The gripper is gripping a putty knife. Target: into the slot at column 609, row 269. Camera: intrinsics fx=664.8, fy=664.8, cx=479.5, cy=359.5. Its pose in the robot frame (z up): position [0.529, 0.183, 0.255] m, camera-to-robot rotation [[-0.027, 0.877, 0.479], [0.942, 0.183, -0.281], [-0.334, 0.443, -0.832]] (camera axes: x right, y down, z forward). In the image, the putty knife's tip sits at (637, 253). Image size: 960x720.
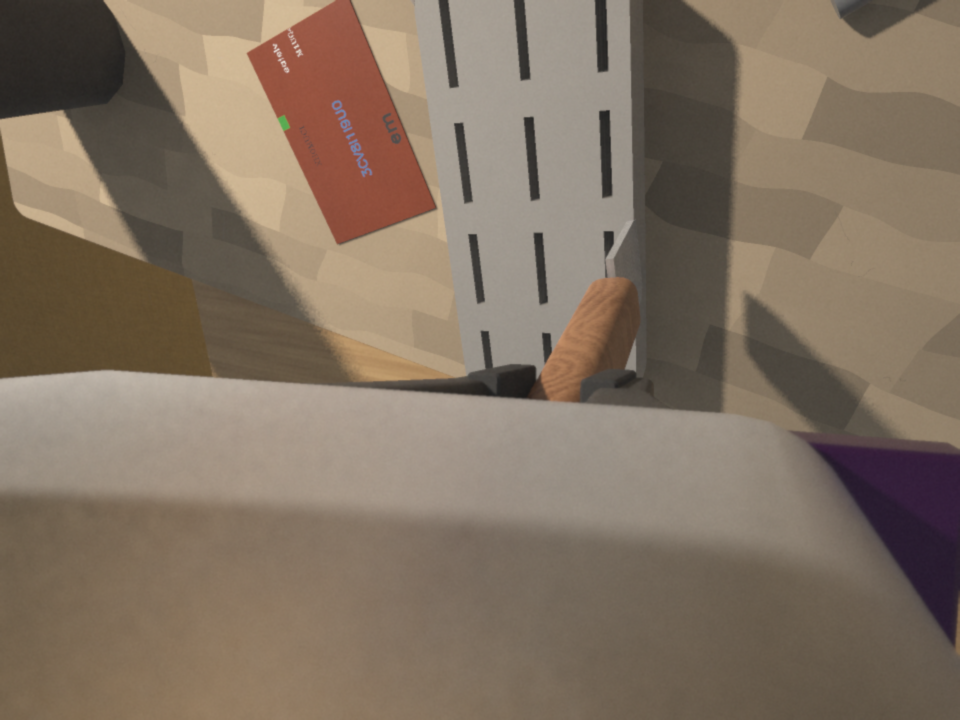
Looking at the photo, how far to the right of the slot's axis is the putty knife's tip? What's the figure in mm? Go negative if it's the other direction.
6
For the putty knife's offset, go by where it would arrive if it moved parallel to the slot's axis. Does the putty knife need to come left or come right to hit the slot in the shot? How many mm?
Left, 6 mm
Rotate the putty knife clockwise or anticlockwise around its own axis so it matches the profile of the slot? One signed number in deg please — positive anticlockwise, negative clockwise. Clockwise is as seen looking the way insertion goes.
-5
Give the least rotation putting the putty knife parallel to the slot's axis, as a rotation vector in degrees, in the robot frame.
[0, 0, 0]
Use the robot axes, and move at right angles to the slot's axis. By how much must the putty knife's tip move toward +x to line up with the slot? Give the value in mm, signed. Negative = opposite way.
9
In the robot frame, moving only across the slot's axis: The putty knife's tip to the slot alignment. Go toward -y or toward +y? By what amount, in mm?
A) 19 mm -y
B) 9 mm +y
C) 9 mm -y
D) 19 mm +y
C
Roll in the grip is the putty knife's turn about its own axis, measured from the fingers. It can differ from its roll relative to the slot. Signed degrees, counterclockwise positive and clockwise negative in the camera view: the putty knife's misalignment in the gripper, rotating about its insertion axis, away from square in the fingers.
5°
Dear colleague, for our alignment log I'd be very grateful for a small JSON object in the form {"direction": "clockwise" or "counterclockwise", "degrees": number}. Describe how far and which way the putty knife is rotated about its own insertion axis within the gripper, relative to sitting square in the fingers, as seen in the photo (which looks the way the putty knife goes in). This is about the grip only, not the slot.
{"direction": "counterclockwise", "degrees": 5}
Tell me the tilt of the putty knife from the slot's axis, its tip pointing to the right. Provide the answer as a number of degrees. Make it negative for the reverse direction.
0
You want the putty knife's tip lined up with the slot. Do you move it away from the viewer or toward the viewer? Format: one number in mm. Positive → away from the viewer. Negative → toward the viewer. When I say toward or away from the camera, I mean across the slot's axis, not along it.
11
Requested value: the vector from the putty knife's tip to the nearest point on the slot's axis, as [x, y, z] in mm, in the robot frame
[8.8, -9.0, 0.0]
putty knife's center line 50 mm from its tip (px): (612, 309)
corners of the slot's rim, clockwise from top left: (603, 231), (613, 230), (616, 306), (606, 306)
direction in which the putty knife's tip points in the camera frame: [0.33, -0.44, 0.83]
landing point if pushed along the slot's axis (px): (639, 249)
